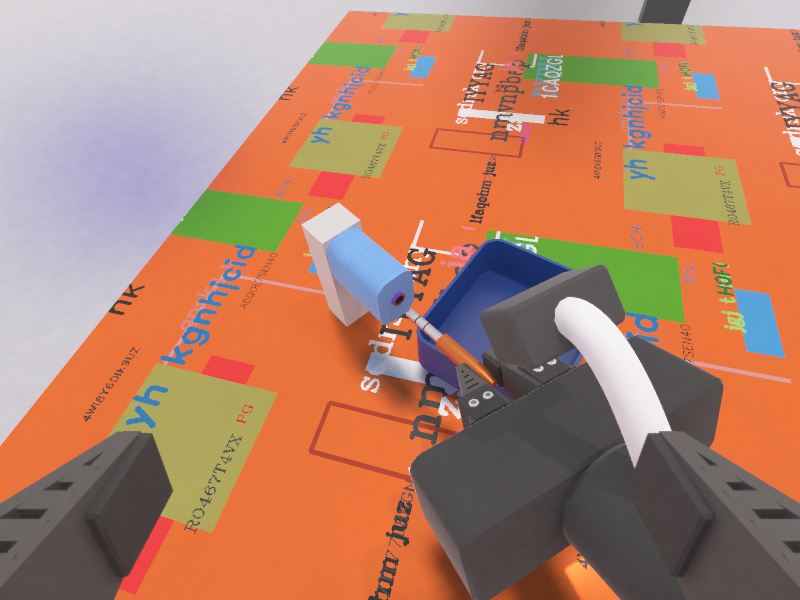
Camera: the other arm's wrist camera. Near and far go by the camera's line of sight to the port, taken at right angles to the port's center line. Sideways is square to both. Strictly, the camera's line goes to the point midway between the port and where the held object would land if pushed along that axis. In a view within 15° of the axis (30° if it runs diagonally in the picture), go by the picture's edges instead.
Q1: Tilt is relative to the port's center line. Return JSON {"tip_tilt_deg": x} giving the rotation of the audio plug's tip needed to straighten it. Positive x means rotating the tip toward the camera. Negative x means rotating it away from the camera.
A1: {"tip_tilt_deg": 2}

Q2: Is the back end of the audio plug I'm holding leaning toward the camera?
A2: Yes.

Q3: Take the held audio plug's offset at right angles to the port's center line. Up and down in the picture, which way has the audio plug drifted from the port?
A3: Down

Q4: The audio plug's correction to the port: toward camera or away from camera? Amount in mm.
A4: Toward camera, 4.4 mm.

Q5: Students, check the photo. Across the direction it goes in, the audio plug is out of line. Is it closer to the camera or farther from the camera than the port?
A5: Farther

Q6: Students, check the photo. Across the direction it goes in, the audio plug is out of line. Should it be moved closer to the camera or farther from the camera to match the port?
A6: Closer
